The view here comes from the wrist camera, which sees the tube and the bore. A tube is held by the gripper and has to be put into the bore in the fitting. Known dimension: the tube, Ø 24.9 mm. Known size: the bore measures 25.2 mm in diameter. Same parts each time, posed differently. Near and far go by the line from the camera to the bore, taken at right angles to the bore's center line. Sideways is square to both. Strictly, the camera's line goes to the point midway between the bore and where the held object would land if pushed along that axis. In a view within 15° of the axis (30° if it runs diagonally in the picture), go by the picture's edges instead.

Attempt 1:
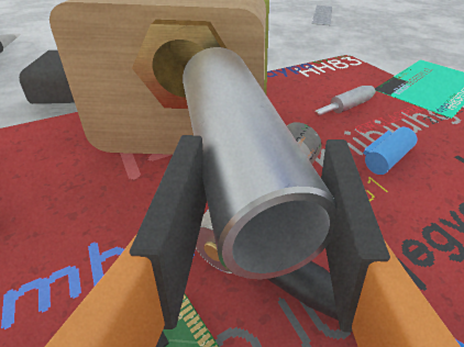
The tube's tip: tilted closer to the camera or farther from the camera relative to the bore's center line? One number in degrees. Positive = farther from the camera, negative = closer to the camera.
8.8
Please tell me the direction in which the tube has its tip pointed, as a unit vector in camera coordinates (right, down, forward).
[-0.31, -0.49, 0.81]

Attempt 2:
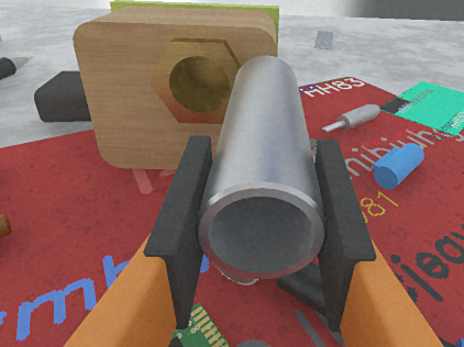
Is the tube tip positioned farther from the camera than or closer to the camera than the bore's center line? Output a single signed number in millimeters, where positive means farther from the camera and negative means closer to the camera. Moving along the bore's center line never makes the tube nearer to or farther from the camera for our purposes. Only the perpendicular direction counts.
-10.5
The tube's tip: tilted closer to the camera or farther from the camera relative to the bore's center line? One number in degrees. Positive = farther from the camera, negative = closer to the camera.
0.0
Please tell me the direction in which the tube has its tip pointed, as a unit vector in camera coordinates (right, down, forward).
[-0.01, -0.45, 0.89]

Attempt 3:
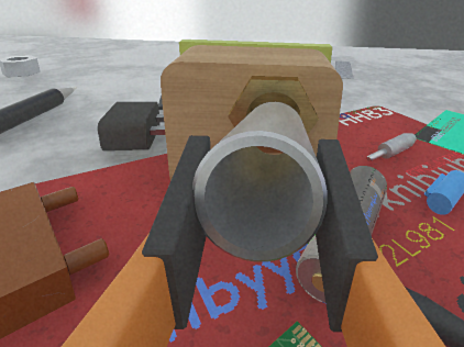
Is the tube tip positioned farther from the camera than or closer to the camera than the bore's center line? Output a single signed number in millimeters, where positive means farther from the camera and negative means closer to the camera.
-0.1
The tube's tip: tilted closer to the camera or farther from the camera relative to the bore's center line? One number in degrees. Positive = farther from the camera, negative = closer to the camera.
16.1
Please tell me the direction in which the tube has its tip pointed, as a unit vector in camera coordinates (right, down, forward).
[0.04, -0.11, 0.99]

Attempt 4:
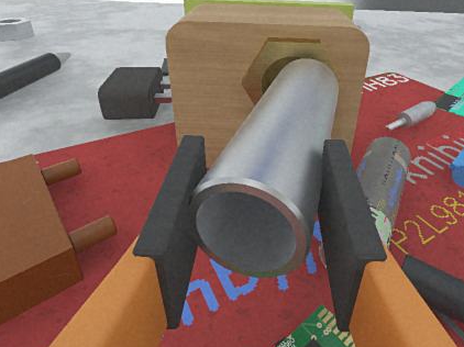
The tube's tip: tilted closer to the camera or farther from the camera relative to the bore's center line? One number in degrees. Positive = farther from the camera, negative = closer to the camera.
5.3
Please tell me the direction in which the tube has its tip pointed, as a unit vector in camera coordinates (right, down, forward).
[0.25, -0.43, 0.87]

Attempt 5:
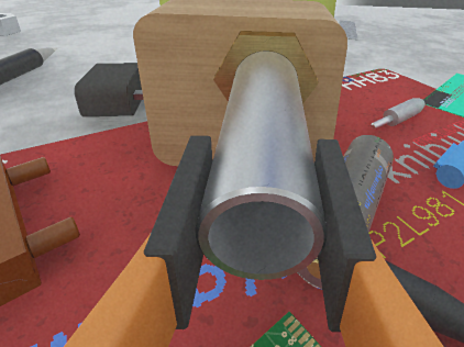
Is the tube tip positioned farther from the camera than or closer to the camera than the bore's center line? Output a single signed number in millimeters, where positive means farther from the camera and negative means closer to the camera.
0.0
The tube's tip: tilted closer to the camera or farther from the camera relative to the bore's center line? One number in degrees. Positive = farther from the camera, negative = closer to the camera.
0.0
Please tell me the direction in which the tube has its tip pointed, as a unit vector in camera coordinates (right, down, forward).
[0.00, -0.48, 0.88]

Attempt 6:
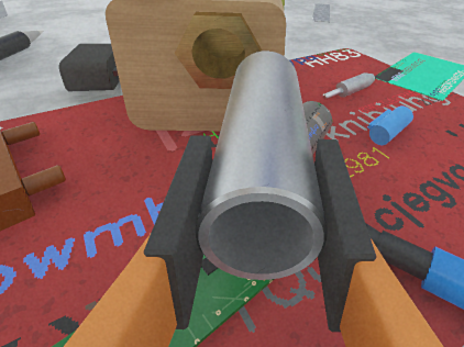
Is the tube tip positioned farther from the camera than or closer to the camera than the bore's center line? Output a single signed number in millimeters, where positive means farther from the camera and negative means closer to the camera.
-4.2
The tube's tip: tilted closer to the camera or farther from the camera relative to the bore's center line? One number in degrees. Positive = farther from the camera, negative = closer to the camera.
2.3
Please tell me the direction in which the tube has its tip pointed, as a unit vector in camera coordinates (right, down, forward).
[0.00, -0.48, 0.88]

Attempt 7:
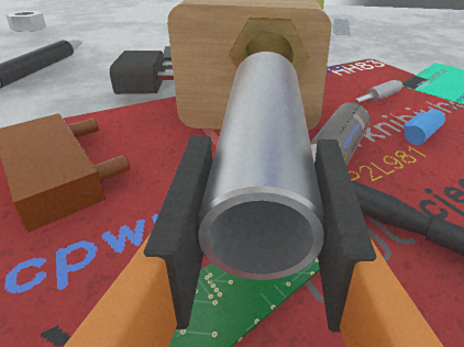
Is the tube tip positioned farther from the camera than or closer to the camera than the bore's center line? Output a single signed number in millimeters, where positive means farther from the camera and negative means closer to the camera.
-3.0
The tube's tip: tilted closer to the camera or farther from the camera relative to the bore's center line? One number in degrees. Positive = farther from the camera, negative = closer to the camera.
-0.2
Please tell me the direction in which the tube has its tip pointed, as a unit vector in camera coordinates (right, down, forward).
[0.00, -0.48, 0.88]

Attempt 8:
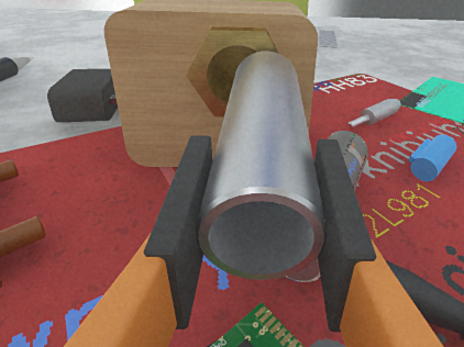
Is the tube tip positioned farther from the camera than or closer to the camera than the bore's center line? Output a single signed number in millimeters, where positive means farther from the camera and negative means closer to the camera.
0.9
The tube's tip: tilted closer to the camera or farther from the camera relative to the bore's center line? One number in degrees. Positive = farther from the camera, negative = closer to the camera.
-2.8
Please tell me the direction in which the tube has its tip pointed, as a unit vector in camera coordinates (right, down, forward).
[0.00, -0.48, 0.88]
